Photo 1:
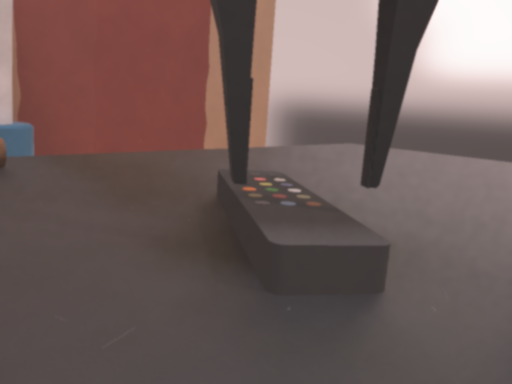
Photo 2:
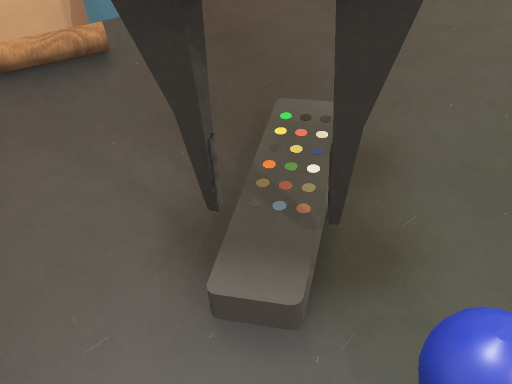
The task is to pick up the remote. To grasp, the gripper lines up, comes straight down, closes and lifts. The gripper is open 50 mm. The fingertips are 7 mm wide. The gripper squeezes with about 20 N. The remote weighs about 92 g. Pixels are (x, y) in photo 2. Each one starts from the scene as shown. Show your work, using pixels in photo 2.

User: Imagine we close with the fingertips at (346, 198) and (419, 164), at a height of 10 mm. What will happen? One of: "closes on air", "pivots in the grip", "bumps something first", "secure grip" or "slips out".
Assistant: Way in: clear.
Between the pads: nothing. They close 11 mm to the side of it.
Answer: closes on air

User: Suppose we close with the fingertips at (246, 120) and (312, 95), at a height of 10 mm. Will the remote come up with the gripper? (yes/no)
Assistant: Way in: clear.
The fingers overlap it by 7 mm from their tips.
They only catch its edge, so the first finger pushes it aside.
Answer: no

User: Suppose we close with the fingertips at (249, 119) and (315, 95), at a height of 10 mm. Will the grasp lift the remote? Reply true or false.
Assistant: Way in: clear.
The fingers overlap it by 6 mm from their tips.
They meet a corner or a slope.
That's too steep for friction to hold.
Answer: false
